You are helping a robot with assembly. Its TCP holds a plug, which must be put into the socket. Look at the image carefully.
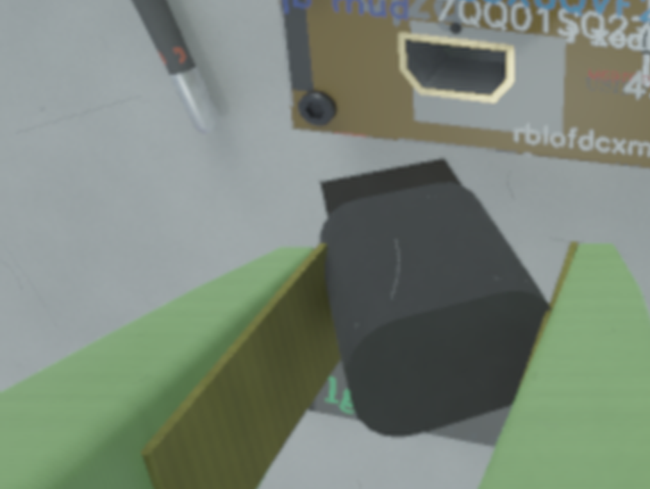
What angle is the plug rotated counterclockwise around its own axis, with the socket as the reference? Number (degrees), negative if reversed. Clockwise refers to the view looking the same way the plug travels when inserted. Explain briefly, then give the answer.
Across its tip, its midline runs from (325, 208) to (448, 183)
Matched to the socket, that would run from (324, 201) to (449, 190)
So it's rolled about 8° counterclockwise
=> +8
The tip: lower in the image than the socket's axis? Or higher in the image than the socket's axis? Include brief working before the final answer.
Tip at (388, 195), socket at (456, 68)
Gap along the axis ≈ 32.0 mm
Pushed straight in, it lands at (455, 101)
Its miss has a component of 32.9 px down in the image
Scale that way ≈ 5.6 px/mm
Offset = 32.9 / 5.6 = 5.9 mm
=> lower
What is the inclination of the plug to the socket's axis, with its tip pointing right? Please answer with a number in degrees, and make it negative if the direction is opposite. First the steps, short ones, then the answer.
Tip at (388, 195)
30 mm back along its center line: (426, 284)
If it were straight, that would be at (289, 335)
The difference has a component of 129.9 px right
At about 9.24 px/mm, that's 129.9 / 9.24 = 14.1 mm
Its back end leans asin(14.1 / 30) = 28° that way, so its tip points left
=> -28
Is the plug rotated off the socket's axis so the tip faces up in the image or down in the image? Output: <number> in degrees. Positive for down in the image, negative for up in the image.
+8
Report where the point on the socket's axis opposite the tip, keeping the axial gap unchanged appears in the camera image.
(388, 157)
